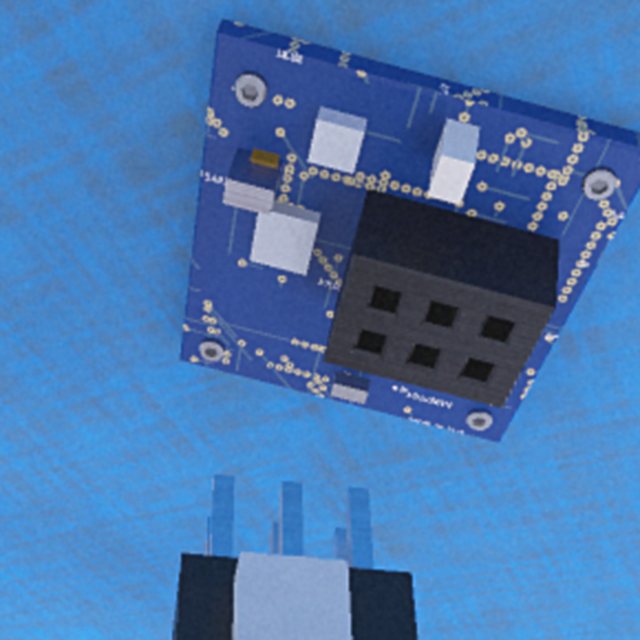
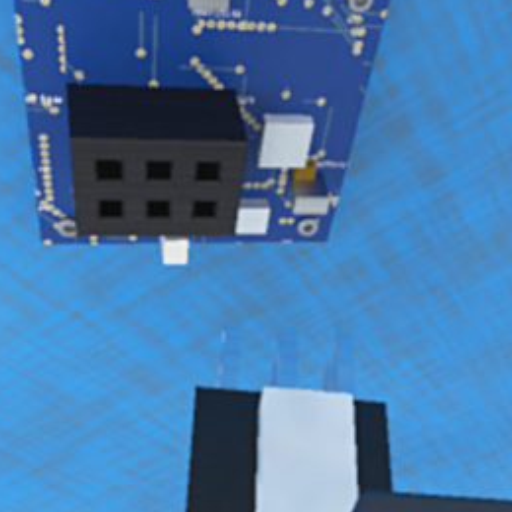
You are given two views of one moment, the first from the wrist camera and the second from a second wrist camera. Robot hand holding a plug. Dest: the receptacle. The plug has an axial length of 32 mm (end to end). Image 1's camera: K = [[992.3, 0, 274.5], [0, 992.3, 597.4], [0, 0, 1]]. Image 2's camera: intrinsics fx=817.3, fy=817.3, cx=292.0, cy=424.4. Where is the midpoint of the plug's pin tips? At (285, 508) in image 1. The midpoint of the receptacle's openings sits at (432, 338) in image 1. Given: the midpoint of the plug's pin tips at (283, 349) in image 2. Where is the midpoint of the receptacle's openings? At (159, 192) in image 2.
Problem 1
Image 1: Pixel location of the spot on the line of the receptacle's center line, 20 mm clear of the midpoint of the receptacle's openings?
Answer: (417, 443)
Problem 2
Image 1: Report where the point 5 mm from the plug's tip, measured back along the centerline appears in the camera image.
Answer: (285, 541)
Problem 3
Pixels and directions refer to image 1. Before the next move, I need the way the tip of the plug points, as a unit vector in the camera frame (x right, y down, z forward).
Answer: [0.00, -0.84, 0.55]
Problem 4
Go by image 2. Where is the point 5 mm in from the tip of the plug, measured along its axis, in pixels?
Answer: (283, 377)
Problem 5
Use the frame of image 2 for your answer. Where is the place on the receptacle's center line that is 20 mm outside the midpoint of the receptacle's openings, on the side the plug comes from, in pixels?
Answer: (172, 278)
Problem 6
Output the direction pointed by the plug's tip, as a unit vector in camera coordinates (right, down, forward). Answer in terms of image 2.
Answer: [0.00, -0.84, 0.55]
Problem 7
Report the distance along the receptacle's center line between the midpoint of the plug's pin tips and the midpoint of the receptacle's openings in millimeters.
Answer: 35.3 mm
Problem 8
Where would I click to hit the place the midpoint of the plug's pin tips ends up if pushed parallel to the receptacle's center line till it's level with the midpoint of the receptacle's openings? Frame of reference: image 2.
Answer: (246, 191)
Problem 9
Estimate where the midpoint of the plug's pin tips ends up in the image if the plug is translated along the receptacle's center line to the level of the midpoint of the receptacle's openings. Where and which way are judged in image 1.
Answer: (330, 313)
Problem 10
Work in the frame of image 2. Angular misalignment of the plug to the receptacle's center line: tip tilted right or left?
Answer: right
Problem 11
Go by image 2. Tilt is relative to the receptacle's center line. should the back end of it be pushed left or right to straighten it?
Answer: right
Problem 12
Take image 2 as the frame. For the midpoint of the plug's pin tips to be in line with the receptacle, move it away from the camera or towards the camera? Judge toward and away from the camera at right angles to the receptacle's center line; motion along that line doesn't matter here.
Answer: towards
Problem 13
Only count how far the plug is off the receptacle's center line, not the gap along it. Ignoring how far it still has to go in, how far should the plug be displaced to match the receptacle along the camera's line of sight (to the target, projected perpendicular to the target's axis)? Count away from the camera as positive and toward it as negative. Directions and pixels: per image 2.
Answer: -3.0 mm
